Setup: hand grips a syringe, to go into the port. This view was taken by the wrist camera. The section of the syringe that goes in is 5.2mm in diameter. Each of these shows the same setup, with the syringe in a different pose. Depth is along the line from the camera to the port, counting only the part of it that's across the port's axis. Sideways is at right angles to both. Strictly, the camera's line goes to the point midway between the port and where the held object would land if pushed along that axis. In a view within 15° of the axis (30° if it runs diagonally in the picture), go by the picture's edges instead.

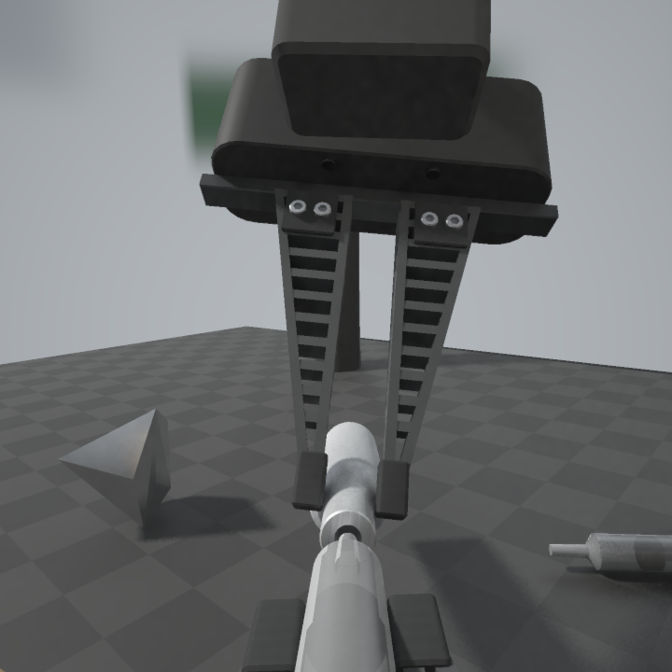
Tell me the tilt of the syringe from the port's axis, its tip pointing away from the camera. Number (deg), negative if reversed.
0
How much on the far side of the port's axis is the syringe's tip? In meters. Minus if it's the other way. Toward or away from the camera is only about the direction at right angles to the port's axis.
0.0000
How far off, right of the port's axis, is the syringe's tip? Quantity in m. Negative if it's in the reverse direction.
0.0000
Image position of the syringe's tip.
(347, 542)
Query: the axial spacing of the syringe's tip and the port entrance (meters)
0.0021

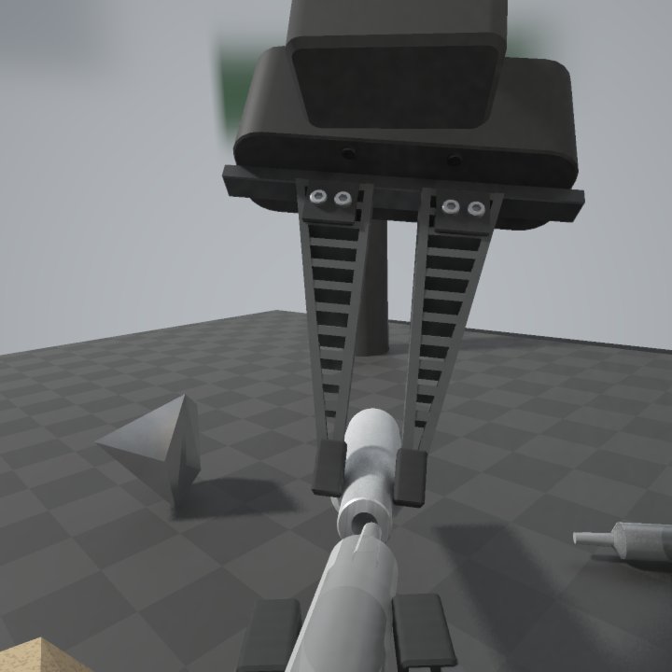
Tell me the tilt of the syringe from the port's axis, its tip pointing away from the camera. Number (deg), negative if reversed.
-3
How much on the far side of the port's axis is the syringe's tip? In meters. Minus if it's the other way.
-0.0010
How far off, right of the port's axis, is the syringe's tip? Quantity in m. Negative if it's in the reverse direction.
0.0018
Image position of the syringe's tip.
(372, 531)
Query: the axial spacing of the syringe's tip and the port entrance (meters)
0.0056

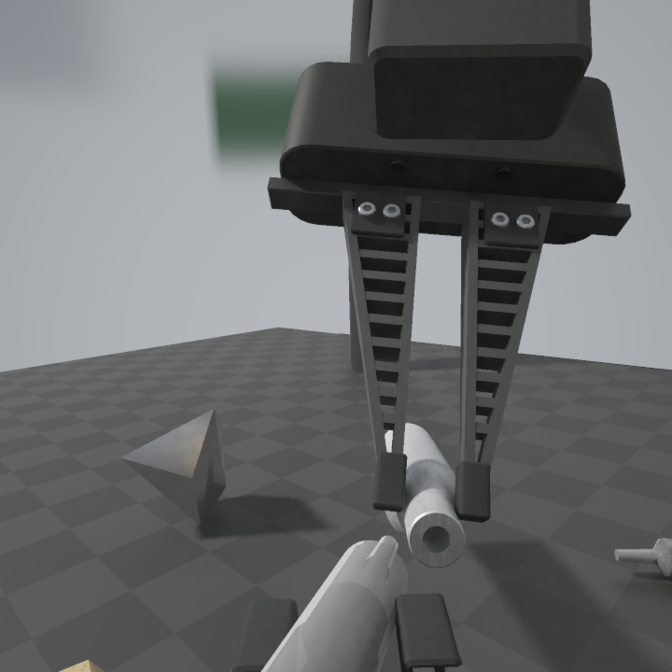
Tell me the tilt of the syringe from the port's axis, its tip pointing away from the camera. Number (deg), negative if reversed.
3
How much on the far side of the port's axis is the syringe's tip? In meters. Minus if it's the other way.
-0.0023
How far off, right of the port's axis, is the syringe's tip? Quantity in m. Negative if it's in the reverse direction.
-0.0108
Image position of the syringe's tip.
(388, 545)
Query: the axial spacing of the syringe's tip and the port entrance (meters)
0.0043

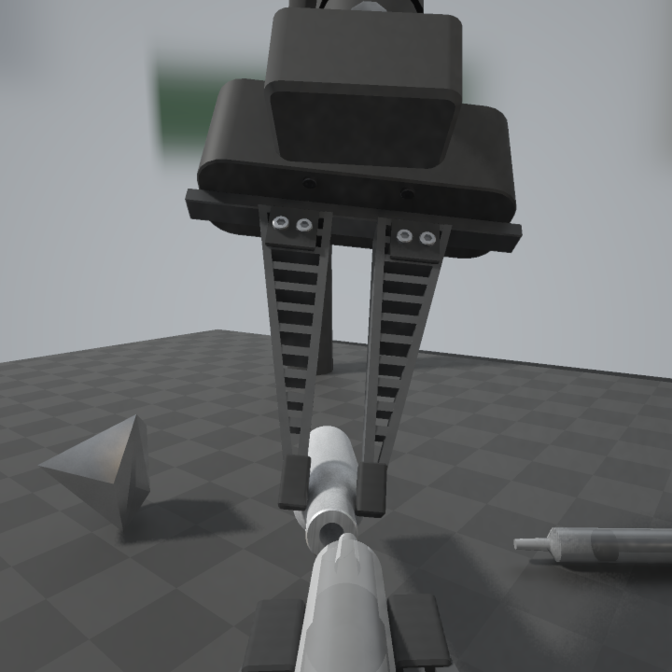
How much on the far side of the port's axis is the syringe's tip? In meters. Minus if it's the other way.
-0.0024
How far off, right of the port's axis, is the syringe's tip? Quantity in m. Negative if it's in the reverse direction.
0.0036
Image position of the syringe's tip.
(347, 542)
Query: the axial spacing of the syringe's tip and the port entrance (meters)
0.0120

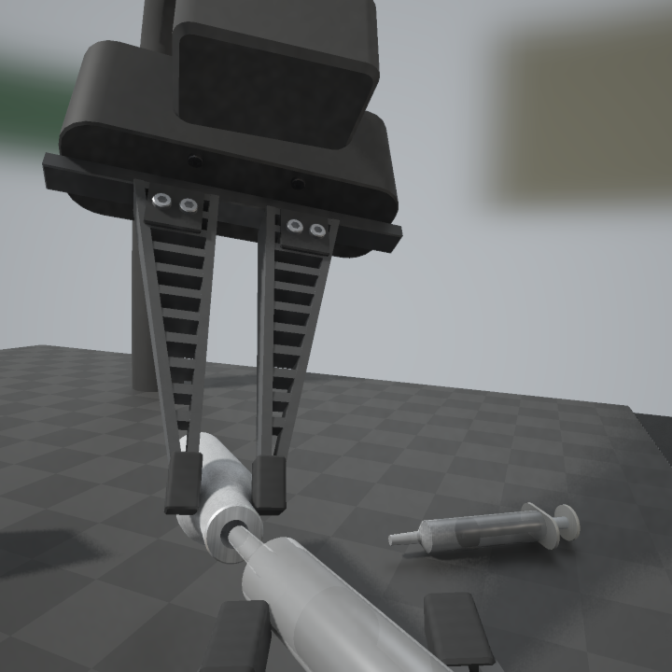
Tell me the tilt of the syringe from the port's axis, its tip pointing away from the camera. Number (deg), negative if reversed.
-16
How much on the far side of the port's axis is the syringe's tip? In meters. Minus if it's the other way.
-0.0011
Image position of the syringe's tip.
(237, 535)
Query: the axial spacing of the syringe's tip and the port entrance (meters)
0.0049

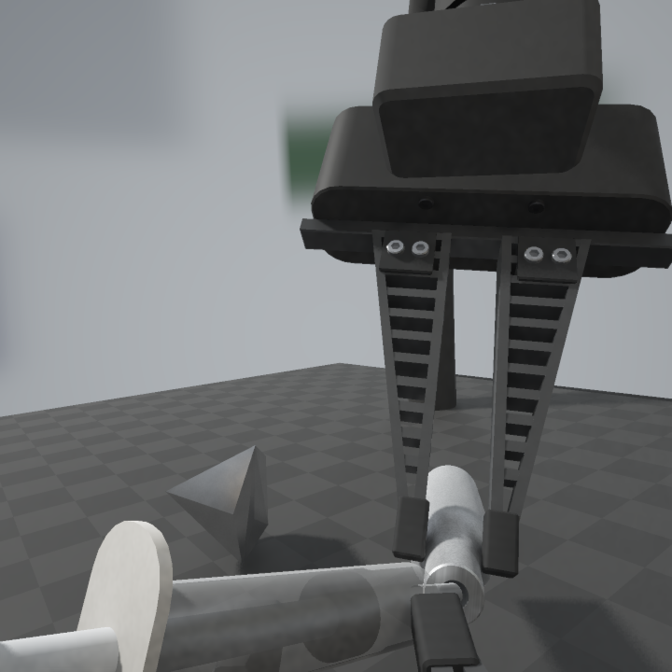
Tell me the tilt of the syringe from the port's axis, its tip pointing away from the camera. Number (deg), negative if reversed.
14
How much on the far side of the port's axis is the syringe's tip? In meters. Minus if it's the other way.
-0.0016
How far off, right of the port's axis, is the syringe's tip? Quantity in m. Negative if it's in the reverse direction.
0.0000
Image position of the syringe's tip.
(453, 594)
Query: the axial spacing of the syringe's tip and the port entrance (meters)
0.0036

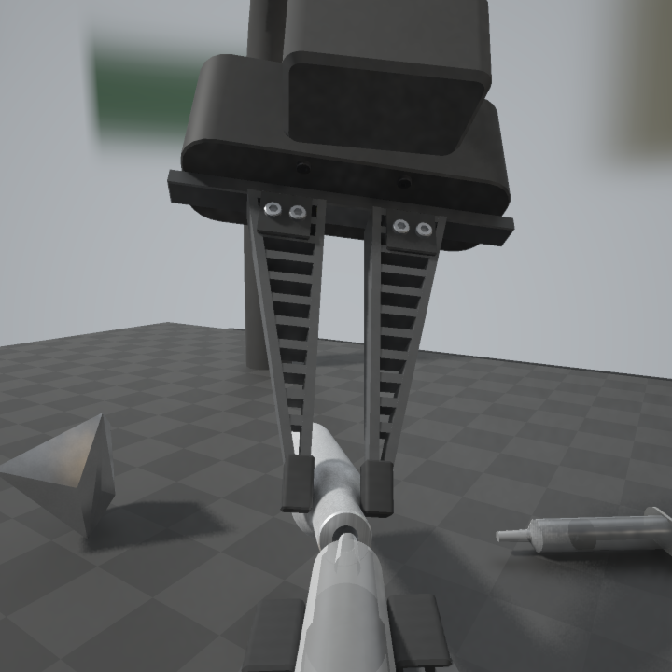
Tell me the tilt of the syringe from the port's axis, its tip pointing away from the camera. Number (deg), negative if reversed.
4
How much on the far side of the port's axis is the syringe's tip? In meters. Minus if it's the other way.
-0.0013
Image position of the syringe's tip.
(347, 542)
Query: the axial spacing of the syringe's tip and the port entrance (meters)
0.0054

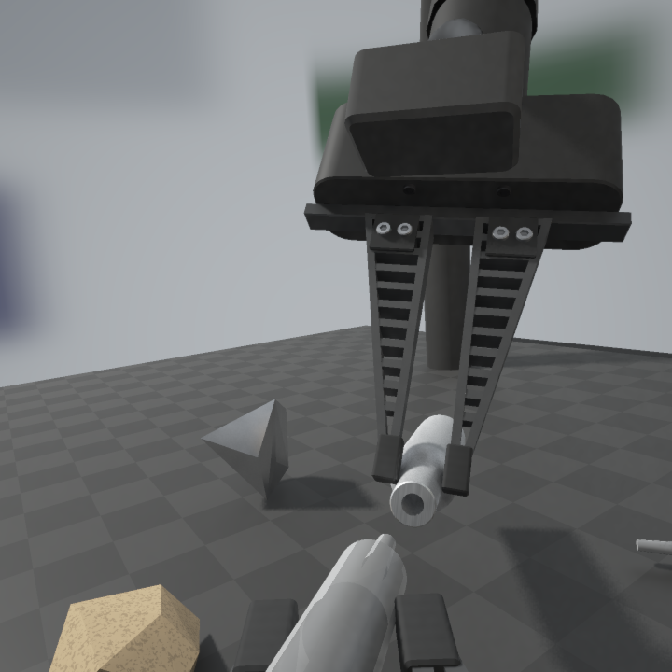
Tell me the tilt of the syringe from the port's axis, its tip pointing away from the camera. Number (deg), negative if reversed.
0
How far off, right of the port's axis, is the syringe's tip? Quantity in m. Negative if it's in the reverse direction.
-0.0019
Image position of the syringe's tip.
(386, 543)
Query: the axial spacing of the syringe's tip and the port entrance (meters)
0.0321
